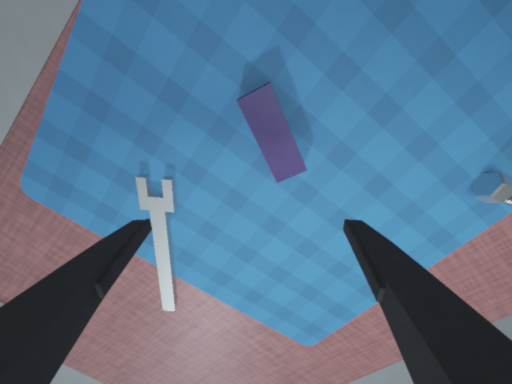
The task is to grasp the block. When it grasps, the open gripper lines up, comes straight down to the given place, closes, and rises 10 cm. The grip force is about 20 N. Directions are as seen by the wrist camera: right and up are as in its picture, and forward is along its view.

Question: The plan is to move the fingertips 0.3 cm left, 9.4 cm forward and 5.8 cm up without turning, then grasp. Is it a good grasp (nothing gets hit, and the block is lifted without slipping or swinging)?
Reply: Yes.

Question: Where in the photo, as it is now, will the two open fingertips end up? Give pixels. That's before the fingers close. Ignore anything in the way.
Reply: (193, 141) and (299, 139)
